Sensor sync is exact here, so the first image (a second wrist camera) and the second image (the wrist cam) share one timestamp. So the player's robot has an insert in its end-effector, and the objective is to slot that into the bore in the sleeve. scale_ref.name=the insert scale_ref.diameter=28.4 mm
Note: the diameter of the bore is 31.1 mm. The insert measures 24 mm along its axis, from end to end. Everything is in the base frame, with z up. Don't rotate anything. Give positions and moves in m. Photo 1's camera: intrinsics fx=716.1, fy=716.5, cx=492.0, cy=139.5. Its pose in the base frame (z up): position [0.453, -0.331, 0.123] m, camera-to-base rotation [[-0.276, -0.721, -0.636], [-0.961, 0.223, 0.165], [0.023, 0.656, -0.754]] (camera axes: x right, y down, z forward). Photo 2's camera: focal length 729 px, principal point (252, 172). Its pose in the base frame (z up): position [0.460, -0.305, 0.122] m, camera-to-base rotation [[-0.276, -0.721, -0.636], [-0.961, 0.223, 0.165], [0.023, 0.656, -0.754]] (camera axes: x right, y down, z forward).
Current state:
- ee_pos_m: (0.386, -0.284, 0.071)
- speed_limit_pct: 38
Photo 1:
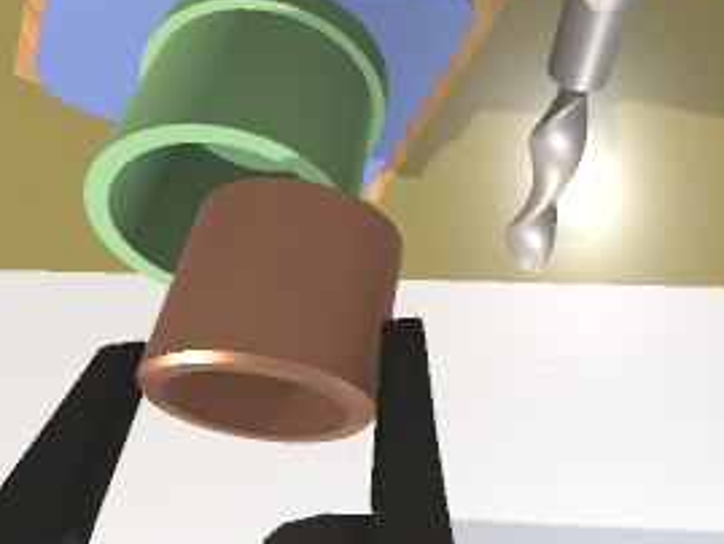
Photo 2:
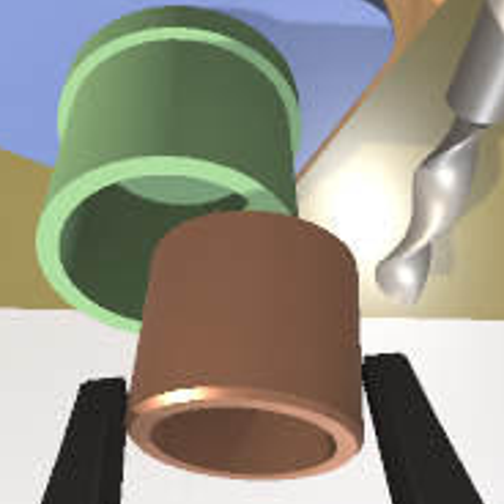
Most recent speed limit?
38%
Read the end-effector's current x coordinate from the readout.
0.386
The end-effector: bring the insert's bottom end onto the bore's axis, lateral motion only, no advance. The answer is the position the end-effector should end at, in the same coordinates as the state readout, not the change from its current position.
(0.389, -0.273, 0.071)
